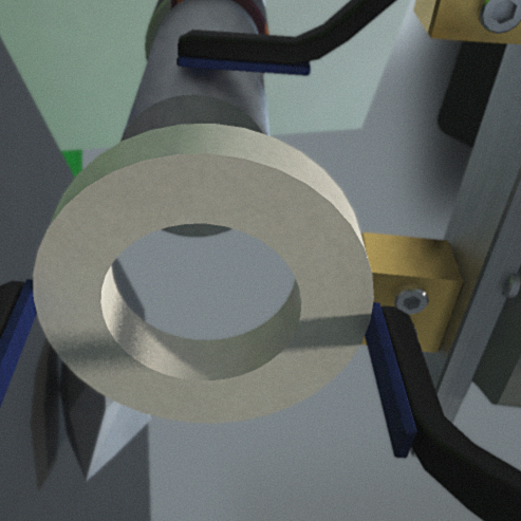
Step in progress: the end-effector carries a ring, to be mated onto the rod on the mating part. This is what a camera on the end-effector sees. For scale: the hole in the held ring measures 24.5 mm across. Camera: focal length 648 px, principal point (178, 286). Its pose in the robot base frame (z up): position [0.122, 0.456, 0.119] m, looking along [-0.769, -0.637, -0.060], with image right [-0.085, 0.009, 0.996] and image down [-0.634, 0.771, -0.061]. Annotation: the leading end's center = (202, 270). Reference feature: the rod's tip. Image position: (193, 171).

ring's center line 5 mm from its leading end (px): (201, 293)
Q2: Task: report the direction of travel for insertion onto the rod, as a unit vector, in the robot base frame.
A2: [-0.24, -0.97, 0.06]
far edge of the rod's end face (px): (188, 236)
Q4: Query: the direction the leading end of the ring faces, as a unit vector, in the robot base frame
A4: [-0.24, -0.97, 0.06]
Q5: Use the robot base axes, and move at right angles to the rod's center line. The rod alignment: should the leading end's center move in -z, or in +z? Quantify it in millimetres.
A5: -z, 1.9 mm
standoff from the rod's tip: 20.2 mm
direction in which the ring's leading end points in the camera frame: [0.07, -0.60, 0.80]
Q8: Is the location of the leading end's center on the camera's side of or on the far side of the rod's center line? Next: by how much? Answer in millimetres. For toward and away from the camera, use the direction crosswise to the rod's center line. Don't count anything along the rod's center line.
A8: far side, 4.2 mm
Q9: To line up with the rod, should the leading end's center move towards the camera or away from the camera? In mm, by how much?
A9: towards, 4.2 mm
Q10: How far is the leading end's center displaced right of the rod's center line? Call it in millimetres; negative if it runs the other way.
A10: 2.5
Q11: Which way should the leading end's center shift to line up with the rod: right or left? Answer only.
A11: left
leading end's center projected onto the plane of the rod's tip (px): (207, 196)
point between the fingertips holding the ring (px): (200, 302)
